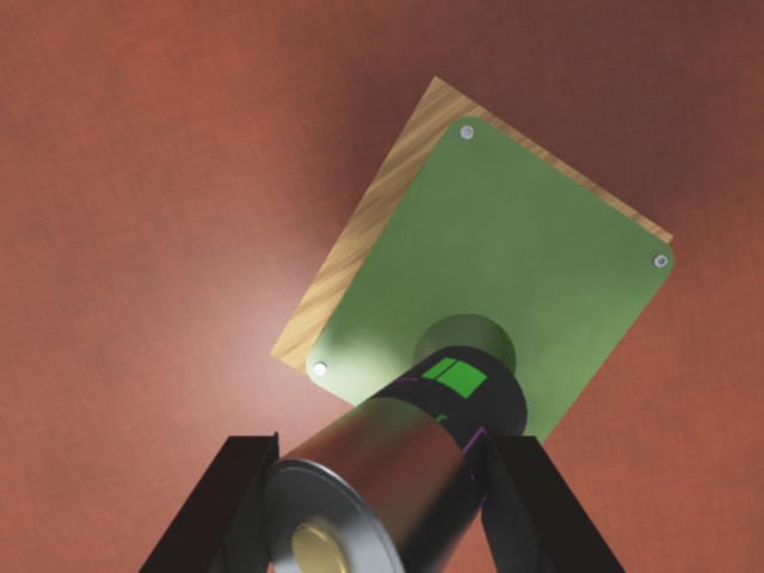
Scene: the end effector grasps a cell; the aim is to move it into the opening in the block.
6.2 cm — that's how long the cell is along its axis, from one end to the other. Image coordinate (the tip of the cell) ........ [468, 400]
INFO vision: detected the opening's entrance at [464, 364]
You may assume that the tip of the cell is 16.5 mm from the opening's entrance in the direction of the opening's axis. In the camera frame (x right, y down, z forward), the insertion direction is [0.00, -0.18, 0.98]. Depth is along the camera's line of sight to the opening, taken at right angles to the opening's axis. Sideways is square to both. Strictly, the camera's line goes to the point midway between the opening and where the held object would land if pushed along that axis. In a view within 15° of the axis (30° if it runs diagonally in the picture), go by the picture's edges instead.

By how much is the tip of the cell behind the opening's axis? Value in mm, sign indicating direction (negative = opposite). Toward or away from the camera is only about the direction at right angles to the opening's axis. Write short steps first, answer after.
Leading end at [468, 400], opening at [464, 364]
Gap along the axis ≈ 16.5 mm
Pushed straight in, it lands at [457, 377]
Its miss has a component of 8.9 px away from the viewer
Scale that way ≈ 2.91 px/mm
Offset = 8.9 / 2.91 = 3.1 mm
Answer: 3.1
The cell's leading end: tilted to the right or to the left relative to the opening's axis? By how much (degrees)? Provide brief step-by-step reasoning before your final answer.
Leading end at [468, 400]
50 mm back along its center line: [362, 512]
If it were straight, that would be at [533, 542]
The difference has a component of 147.4 px to the left
At about 5.72 px/mm, that's 147.4 / 5.72 = 25.8 mm
Its rear end leans asin(25.8 / 50) = 31° that way, so its leading end points to the right
Answer: right, 31°
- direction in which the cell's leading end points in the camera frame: [0.56, -0.18, 0.81]
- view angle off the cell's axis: 34°
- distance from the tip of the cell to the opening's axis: 4.9 mm
